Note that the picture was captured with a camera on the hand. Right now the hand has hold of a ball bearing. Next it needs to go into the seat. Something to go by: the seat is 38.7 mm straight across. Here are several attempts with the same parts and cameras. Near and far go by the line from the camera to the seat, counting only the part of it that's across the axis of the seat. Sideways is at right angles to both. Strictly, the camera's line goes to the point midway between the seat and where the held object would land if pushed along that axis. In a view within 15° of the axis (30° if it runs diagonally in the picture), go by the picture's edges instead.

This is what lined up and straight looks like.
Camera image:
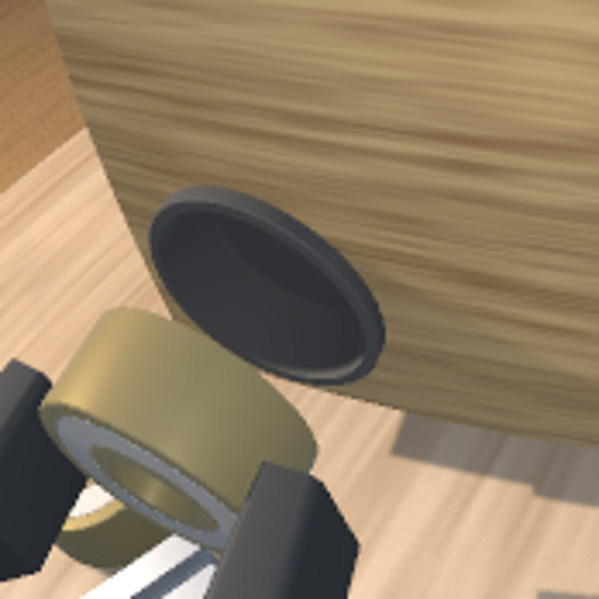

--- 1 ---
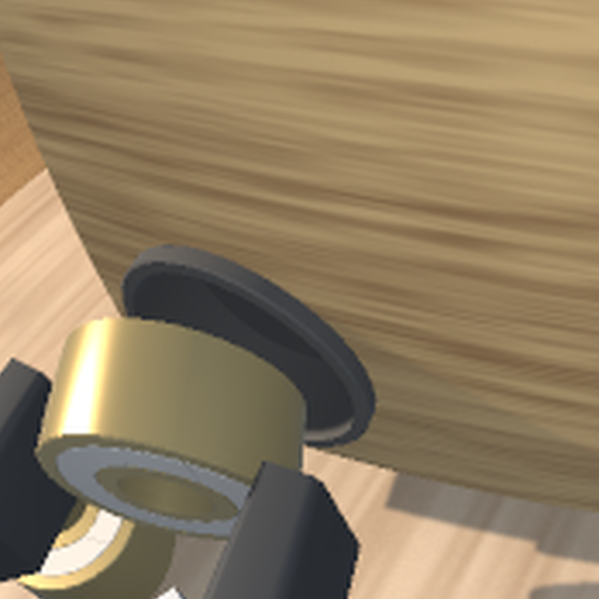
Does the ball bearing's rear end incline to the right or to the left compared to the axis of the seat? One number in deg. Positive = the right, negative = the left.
17
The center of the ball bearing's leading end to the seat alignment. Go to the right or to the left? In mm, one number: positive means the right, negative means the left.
5.3
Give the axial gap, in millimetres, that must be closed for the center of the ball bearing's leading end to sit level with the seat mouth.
7.6 mm

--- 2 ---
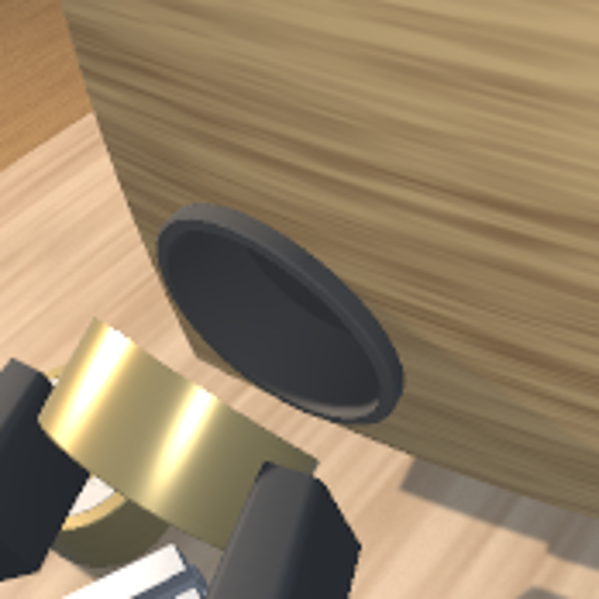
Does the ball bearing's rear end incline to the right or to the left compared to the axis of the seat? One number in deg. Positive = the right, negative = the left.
7
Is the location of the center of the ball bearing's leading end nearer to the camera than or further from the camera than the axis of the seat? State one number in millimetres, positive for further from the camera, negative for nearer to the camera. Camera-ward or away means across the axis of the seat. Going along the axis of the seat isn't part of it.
3.6
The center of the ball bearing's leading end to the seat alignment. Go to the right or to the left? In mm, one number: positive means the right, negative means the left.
2.2
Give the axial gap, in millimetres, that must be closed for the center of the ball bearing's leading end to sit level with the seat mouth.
12.7 mm

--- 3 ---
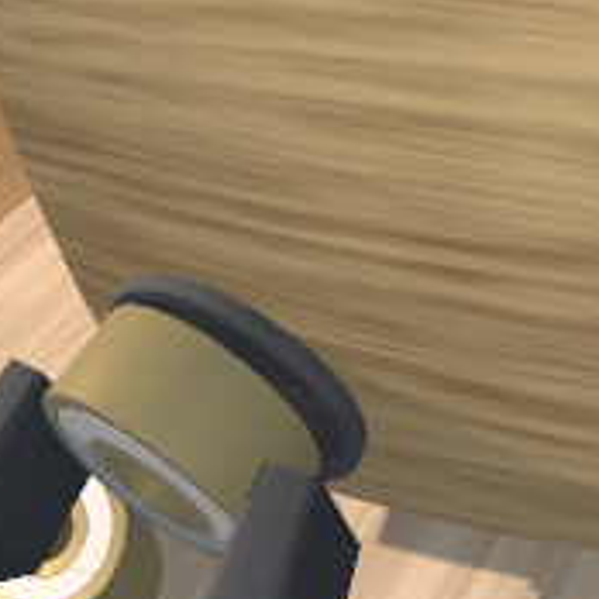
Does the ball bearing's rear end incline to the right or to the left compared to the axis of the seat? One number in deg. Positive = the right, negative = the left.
-3
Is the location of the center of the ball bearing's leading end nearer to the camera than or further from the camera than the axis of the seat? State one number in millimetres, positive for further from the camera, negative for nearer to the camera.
1.9
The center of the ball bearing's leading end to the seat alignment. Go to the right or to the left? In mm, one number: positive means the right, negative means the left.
2.1
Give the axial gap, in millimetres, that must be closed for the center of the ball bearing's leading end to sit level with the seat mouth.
1.4 mm

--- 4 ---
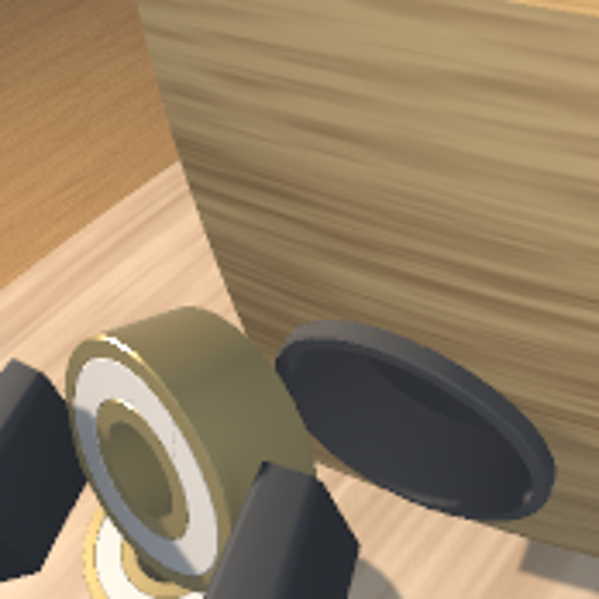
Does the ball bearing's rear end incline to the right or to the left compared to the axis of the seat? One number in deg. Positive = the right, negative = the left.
-20
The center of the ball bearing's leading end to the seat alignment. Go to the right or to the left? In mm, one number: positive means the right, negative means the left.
23.3
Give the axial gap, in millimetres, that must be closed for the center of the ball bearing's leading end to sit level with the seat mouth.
9.2 mm

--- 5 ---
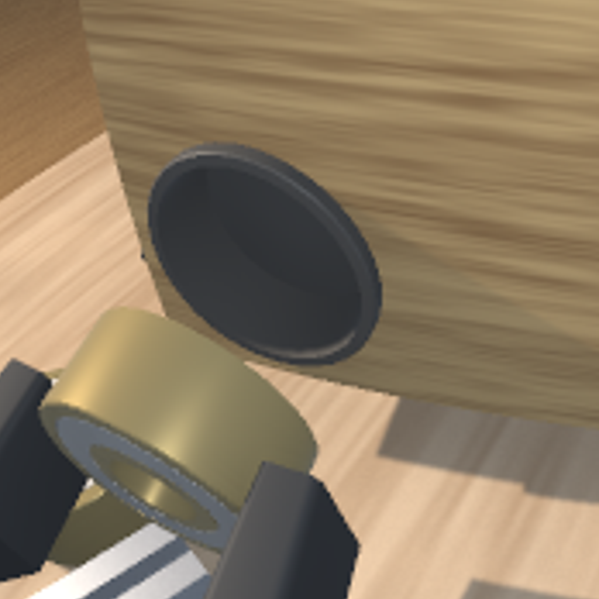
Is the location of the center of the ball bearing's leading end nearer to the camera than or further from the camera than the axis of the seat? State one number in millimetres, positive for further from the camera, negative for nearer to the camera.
5.1
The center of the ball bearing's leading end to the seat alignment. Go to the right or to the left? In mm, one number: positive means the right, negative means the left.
-4.4
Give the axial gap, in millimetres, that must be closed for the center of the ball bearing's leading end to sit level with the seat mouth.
22.2 mm

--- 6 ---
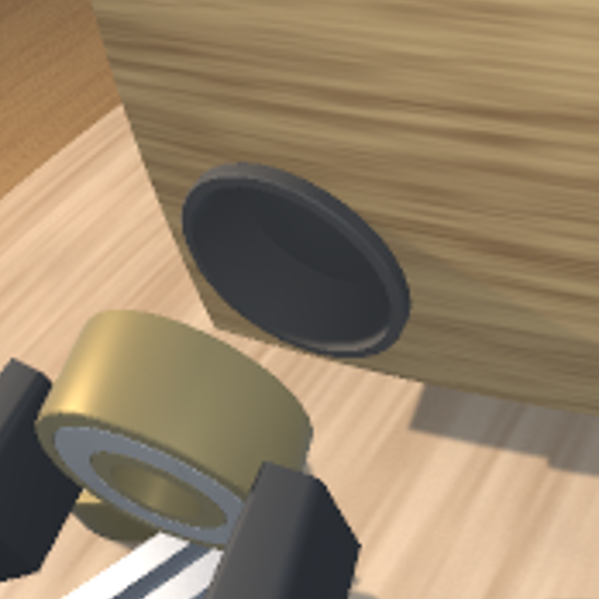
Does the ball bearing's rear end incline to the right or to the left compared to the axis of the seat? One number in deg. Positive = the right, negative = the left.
7
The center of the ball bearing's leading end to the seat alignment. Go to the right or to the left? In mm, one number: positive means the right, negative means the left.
3.4
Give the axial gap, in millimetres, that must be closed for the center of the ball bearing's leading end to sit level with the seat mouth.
27.5 mm

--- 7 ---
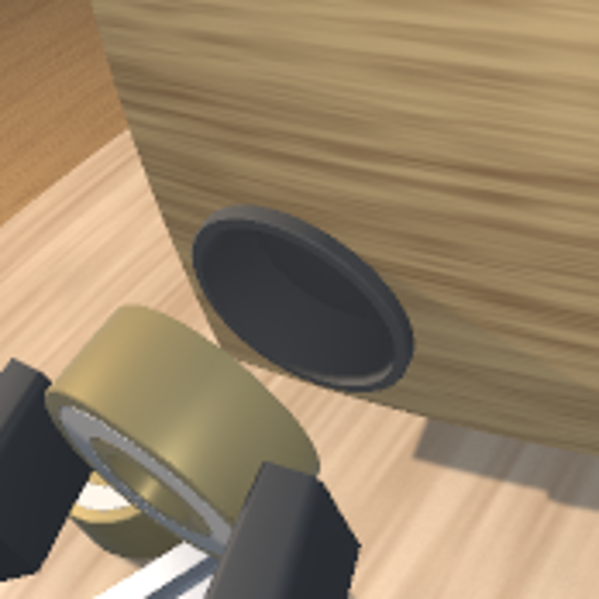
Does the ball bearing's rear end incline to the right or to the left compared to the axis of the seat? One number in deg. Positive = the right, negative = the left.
-4
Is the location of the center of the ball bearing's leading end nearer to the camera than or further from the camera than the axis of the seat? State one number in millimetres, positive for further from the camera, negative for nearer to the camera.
-6.8
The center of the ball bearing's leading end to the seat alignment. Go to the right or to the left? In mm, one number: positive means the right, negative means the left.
4.1
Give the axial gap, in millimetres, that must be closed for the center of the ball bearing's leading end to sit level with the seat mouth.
25.3 mm
